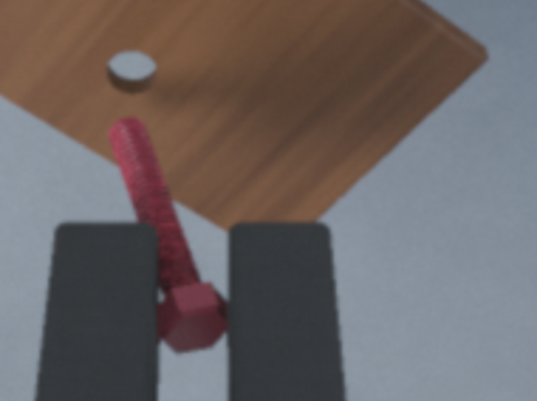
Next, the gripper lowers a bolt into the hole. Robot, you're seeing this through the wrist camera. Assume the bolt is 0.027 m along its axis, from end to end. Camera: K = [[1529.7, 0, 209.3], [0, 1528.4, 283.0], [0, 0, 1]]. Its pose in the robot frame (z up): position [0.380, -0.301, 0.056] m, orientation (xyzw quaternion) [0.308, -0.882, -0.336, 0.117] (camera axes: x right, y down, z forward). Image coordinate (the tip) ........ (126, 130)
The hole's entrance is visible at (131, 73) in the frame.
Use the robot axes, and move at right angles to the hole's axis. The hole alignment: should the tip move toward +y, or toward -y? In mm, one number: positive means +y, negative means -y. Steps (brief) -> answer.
Move to the right ≈ 0.1 mm, along [-0.84, -0.55, 0.00]
Move away from the viewer ≈ -3.7 mm, along [-0.55, 0.84, 0.00]
y: 0.1 × -0.55 + -3.7 × 0.84 = -3.2 mm
=> -3.2
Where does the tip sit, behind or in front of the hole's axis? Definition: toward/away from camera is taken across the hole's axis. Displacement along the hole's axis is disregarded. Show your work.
Tip at (126, 130), hole at (131, 73)
Gap along the axis ≈ 4.9 mm
Pushed straight in, it lands at (128, 102)
Its miss has a component of 29.6 px away from the viewer
Scale that way ≈ 8.06 px/mm
Offset = 29.6 / 8.06 = 3.7 mm
=> behind
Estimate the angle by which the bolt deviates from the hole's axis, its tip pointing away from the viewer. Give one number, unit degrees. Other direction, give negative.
-8
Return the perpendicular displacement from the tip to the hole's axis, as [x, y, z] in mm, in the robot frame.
[1.9, -3.1, 0.0]
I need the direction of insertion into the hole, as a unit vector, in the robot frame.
[0.00, 0.00, -1.00]
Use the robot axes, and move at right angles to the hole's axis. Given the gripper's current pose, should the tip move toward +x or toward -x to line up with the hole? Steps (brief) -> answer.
Move to the right ≈ 0.1 mm, along [-0.84, -0.55, 0.00]
Move away from the viewer ≈ -3.7 mm, along [-0.55, 0.84, 0.00]
x: 0.1 × -0.84 + -3.7 × -0.55 = 2.0 mm
=> +x
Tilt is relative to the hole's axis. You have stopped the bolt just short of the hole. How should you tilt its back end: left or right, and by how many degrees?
Left, 17°
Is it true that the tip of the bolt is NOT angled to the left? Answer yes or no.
no
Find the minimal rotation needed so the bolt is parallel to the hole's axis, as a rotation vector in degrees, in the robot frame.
[-3, 18, 0]
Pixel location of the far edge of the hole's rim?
(130, 93)
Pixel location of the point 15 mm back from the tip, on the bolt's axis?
(164, 237)
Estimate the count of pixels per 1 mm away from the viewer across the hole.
8.2
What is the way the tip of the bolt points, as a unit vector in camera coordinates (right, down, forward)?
[-0.27, -0.74, 0.61]
